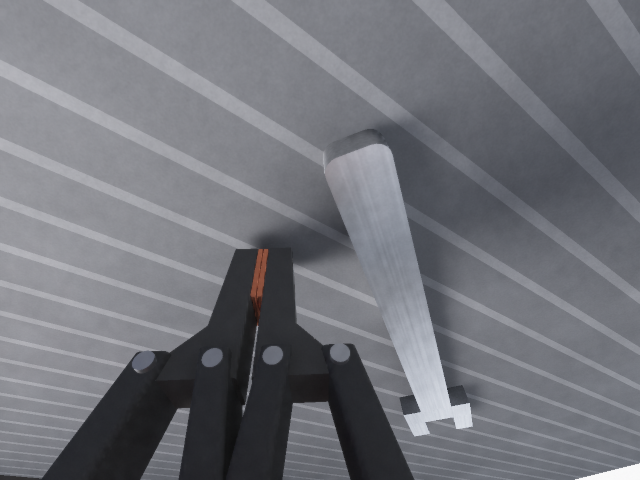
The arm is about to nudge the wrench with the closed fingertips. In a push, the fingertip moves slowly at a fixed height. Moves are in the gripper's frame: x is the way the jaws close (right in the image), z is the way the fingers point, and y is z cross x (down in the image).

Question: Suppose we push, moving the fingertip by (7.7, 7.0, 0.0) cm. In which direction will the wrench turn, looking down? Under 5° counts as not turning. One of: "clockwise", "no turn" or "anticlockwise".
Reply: clockwise

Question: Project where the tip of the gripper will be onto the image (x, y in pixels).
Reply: (435, 359)

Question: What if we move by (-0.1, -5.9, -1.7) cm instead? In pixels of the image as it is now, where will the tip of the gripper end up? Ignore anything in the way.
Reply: (213, 90)
